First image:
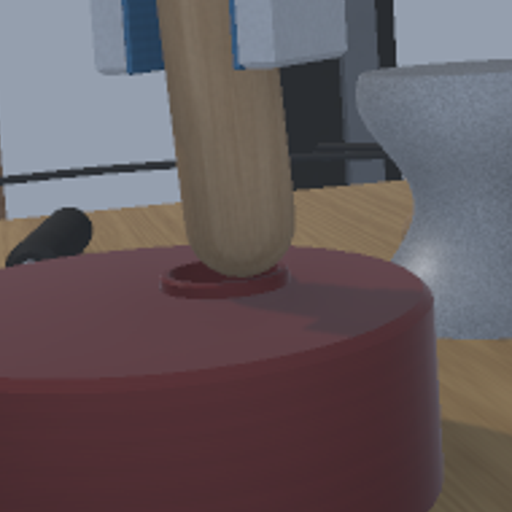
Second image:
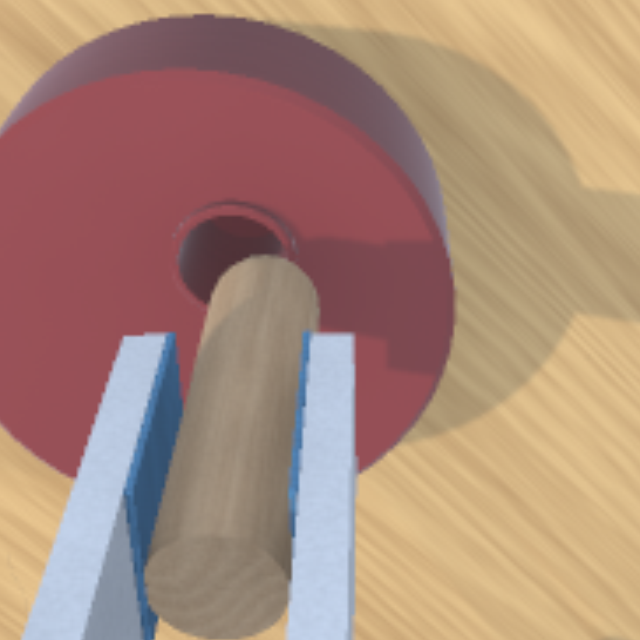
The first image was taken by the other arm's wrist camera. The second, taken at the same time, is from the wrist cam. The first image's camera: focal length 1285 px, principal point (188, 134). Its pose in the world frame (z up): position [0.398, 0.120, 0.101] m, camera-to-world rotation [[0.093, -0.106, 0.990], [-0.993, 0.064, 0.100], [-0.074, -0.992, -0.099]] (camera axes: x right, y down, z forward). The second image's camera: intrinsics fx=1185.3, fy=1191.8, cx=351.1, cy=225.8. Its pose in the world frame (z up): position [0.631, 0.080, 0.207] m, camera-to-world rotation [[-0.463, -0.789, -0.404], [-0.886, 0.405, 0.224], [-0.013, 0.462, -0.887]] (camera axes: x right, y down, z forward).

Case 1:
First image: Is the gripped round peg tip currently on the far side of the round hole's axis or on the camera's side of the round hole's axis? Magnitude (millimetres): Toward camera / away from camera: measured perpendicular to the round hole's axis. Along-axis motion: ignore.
4.7 mm to the camera's side

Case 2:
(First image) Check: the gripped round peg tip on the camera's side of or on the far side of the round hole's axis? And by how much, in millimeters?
4.7 mm to the camera's side

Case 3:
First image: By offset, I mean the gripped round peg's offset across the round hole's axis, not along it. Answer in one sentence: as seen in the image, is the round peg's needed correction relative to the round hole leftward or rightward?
Its needed correction is leftward.

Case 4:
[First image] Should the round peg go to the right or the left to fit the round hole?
It should go to the left.

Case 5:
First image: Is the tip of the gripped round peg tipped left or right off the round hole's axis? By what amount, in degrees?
3° right

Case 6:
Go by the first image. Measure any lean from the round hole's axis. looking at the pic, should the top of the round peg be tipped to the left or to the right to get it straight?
right
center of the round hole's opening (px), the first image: (223, 270)
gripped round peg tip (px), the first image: (246, 274)
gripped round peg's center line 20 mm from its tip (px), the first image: (228, 124)
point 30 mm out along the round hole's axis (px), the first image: (207, 48)
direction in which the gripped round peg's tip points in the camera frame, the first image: [0.12, 0.98, 0.13]
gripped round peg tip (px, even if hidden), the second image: (269, 280)
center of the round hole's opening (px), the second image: (233, 264)
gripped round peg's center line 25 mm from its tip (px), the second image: (250, 395)
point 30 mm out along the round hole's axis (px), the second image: (206, 392)
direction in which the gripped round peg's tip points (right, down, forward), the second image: [0.04, -0.51, 0.86]
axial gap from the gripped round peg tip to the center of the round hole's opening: 0.2 mm
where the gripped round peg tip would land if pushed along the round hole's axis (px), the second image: (270, 279)
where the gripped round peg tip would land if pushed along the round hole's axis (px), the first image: (246, 275)

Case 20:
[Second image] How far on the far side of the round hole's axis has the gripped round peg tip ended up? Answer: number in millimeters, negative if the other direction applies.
1.4

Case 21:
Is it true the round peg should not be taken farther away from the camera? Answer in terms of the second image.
Yes
